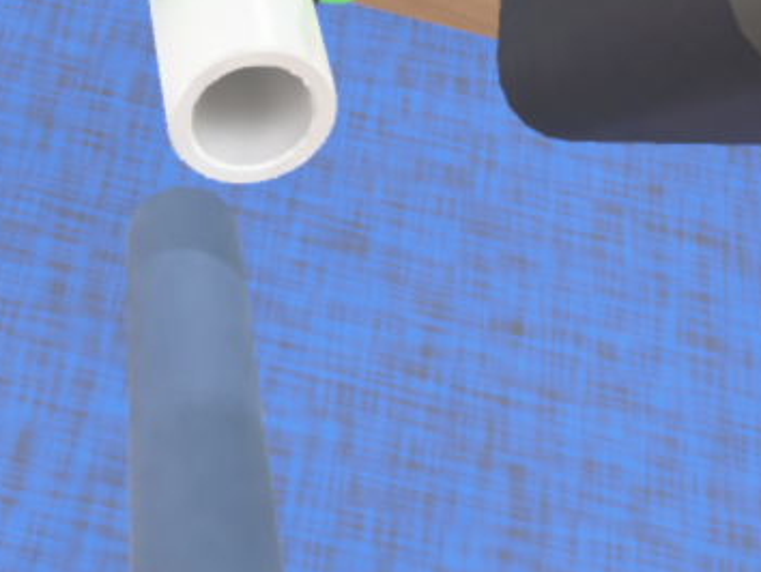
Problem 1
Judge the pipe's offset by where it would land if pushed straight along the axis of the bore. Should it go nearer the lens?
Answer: Yes

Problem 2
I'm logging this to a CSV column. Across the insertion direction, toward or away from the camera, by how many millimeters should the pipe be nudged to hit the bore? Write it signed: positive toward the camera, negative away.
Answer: 13

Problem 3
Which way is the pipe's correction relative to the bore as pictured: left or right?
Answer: Right

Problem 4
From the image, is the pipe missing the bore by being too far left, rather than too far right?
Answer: Yes

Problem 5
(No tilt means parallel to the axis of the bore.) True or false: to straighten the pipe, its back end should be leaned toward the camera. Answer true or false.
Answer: false

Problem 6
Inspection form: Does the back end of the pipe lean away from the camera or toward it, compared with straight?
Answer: The back end leans 15° toward the camera.

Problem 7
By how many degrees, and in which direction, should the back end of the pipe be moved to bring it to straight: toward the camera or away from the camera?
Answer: 15°, away from the camera
